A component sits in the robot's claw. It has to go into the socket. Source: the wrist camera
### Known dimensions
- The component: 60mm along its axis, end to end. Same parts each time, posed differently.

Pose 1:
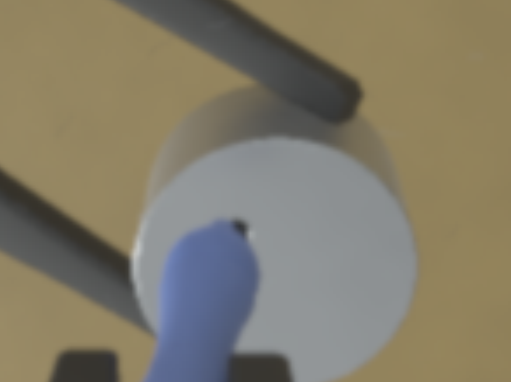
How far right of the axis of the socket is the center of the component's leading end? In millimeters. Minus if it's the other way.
-2
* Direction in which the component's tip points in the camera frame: [0.07, -0.26, 0.96]
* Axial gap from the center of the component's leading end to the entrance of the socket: 19 mm

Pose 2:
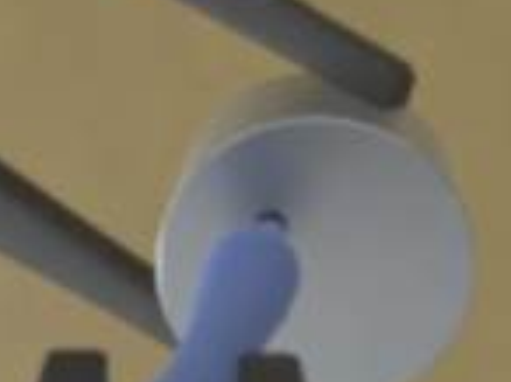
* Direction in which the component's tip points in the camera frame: [0.19, -0.25, 0.95]
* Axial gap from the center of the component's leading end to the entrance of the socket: 2 mm

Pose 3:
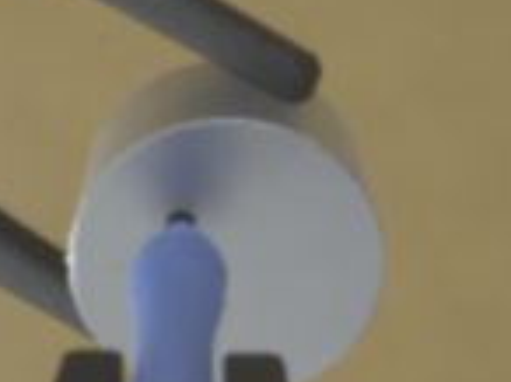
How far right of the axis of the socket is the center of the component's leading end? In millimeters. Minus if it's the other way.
0
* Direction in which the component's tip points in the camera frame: [-0.04, -0.25, 0.97]
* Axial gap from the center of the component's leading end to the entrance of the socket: 3 mm
